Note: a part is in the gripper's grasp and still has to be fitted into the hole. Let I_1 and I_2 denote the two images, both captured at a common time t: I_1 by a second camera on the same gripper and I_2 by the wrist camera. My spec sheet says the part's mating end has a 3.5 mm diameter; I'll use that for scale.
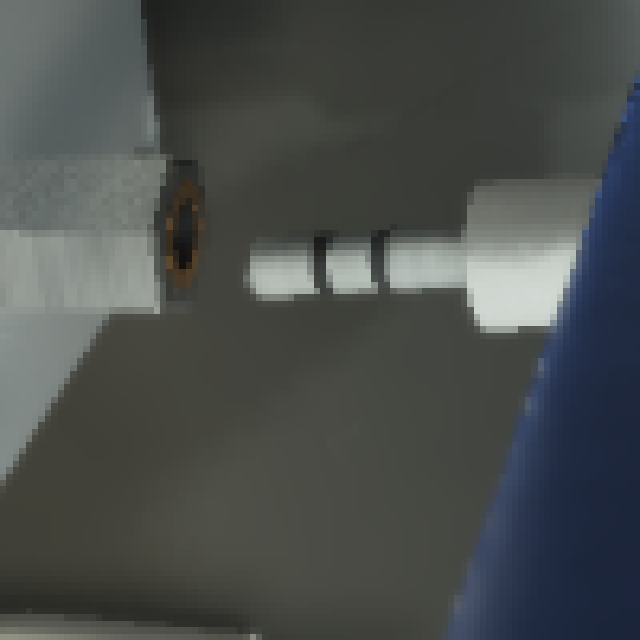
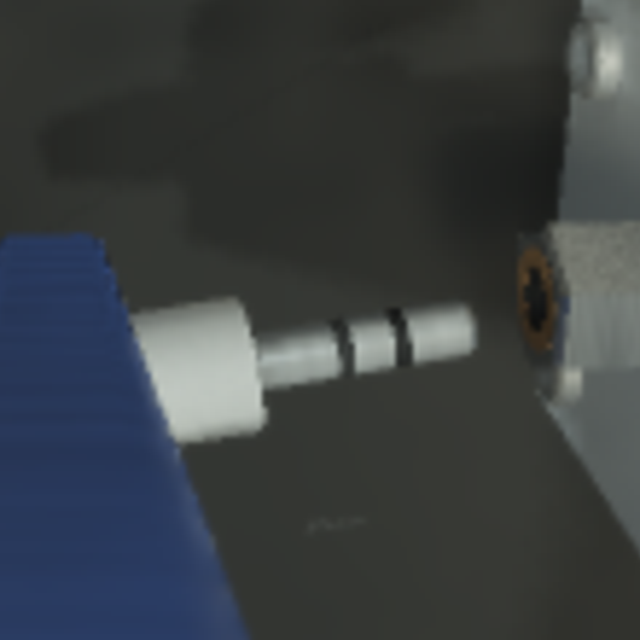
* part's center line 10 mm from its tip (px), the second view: (310, 352)
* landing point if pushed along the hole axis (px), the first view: (167, 265)
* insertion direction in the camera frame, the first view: [-1.00, 0.00, 0.09]
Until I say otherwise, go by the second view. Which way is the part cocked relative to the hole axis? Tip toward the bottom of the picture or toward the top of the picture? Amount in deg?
up, 7.6 degrees
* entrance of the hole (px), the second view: (535, 299)
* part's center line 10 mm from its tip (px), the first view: (417, 258)
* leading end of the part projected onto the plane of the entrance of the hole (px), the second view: (553, 322)
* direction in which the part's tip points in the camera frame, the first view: [-0.98, 0.08, 0.19]
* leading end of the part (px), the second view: (470, 325)
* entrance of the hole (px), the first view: (184, 234)
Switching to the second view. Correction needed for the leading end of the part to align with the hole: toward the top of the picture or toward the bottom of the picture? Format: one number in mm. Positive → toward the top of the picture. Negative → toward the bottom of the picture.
+1.5
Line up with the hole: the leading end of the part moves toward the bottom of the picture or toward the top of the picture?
up
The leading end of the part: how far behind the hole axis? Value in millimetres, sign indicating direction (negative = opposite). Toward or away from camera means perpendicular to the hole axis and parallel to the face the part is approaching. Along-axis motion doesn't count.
-3.0
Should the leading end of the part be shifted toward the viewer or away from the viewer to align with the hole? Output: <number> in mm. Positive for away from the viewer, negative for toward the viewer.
+3.0
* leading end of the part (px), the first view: (253, 267)
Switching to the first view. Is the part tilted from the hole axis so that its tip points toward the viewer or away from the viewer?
away
